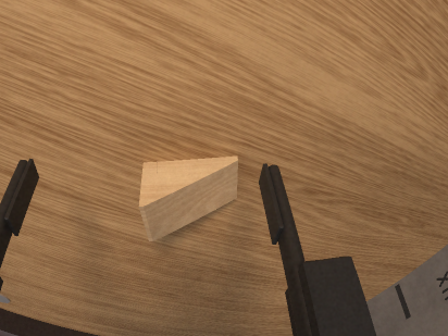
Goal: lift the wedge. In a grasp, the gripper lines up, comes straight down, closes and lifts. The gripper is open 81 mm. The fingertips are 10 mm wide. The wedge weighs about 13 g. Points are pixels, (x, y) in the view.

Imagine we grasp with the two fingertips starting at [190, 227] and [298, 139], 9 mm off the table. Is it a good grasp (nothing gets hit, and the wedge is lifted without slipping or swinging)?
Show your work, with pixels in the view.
Way in: clear.
The fingers overlap it by 4 mm from their tips.
They only catch its edge, so the first finger pushes it aside.
Answer: No.
